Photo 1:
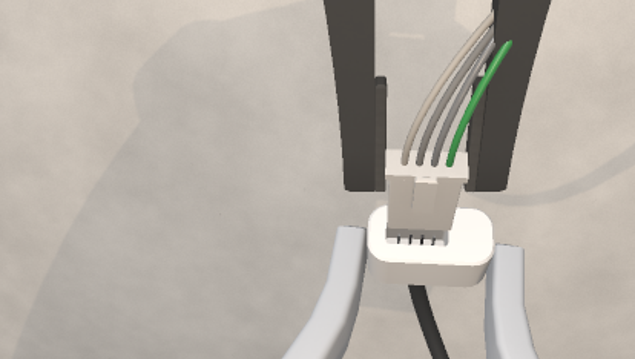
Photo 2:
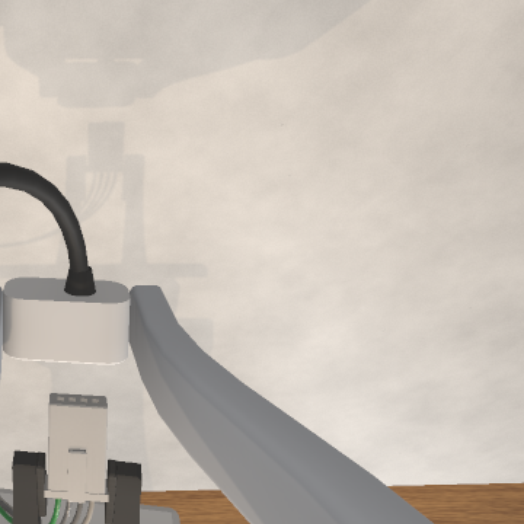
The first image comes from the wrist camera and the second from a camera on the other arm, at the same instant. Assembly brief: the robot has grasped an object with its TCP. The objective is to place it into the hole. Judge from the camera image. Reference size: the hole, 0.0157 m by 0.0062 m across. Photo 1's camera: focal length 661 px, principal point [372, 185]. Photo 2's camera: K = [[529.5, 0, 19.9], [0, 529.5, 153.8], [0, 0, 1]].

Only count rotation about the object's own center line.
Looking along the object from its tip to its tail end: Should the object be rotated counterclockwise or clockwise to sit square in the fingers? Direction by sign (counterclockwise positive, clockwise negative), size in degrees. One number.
-3
